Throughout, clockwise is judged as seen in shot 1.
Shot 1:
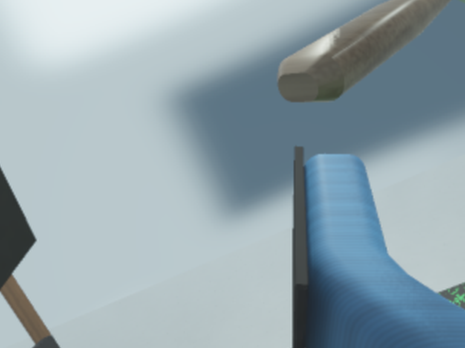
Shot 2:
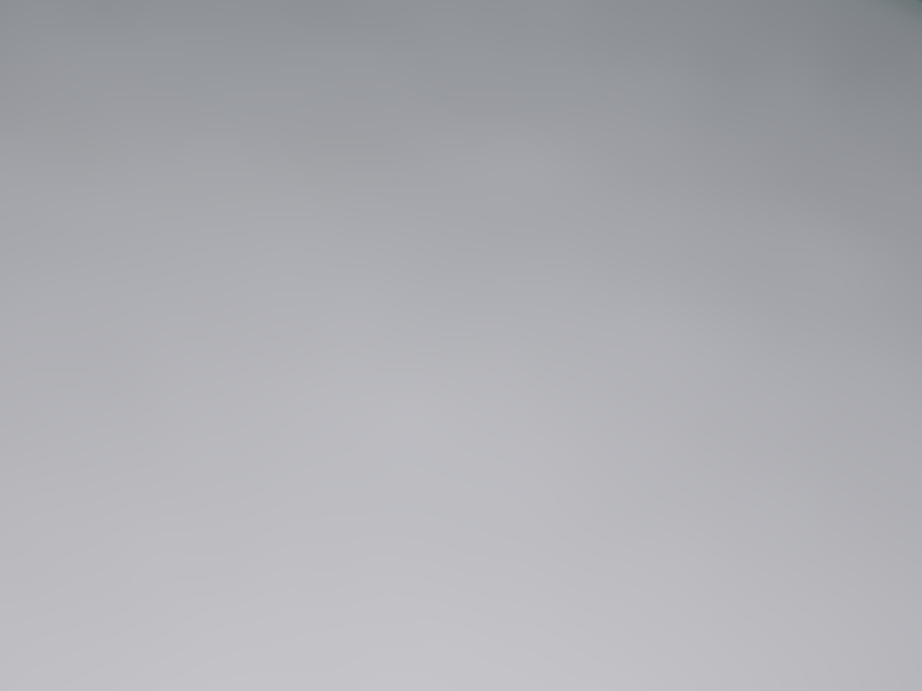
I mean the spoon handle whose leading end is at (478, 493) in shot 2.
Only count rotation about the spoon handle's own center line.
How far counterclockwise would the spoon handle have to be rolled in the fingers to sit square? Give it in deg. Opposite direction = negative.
16.0
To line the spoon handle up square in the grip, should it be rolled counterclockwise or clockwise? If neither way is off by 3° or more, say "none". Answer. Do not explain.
counterclockwise
